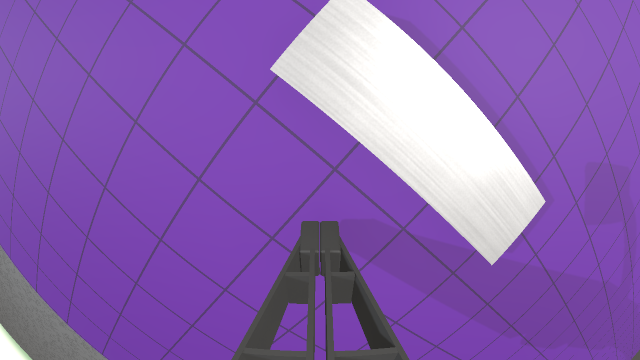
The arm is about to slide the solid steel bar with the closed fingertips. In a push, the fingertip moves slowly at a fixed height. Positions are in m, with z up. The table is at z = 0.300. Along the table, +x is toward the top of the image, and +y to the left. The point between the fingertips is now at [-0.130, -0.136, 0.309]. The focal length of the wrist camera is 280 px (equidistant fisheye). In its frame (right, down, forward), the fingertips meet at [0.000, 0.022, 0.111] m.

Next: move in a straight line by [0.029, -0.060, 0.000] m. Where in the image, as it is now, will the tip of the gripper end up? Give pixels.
[466, 165]

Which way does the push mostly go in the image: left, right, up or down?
right

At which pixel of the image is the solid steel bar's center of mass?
[432, 139]

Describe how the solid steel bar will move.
It slides, and turns counterclockwise by about 25° (seen from above).
